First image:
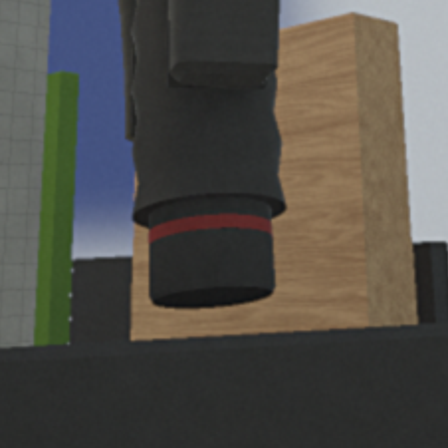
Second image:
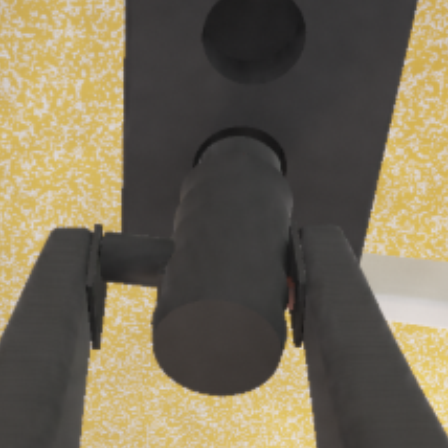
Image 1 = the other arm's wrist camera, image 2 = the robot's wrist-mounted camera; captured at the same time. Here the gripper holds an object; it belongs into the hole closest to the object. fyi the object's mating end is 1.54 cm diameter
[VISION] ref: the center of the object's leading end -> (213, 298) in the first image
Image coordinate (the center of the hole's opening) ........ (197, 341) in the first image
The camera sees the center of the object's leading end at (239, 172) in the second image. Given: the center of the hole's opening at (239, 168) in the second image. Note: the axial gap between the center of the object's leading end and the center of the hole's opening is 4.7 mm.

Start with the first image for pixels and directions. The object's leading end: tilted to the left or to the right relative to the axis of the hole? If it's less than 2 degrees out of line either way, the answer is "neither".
neither
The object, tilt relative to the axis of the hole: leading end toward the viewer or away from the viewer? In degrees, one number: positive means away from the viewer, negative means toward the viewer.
-6
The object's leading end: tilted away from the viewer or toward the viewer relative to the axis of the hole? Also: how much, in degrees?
Toward, 6 degrees
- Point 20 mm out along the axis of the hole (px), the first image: (196, 169)
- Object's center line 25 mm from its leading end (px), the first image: (205, 100)
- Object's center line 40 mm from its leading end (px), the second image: (221, 314)
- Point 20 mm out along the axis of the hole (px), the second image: (245, 229)
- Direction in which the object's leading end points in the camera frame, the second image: [0.10, -0.61, 0.79]
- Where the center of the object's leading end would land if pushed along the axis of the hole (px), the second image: (238, 159)
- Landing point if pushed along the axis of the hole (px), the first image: (213, 340)
